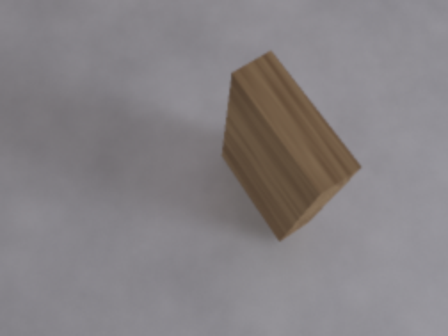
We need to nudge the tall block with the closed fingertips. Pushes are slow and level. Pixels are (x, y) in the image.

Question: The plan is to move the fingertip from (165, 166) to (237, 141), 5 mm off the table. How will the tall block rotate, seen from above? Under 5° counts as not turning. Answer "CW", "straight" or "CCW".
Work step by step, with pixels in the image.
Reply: In the image, it goes mostly right.
The center of mass is at (275, 160). Projected to the push's height, it's at (264, 186).
The push's line passes above the center of mass.
Pushing right, above the center of mass, turns it clockwise.
Answer: CW
